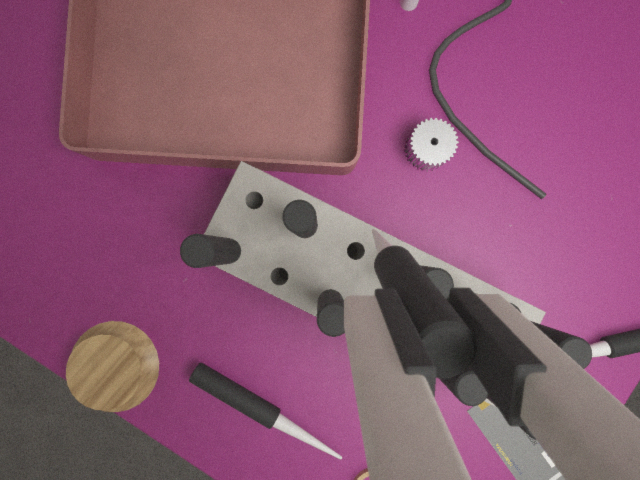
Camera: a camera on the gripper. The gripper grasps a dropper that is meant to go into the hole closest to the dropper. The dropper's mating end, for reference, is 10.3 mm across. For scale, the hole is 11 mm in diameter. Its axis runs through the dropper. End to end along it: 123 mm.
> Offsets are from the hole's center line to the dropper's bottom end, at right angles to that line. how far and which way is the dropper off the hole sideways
6.0 mm right
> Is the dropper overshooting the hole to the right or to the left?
right
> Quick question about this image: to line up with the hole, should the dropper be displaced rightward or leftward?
It should be displaced leftward.
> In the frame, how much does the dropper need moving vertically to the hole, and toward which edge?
10.3 mm, toward the bottom edge
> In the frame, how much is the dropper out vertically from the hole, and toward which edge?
10.3 mm, toward the top edge
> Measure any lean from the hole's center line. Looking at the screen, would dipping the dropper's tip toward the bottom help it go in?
Yes
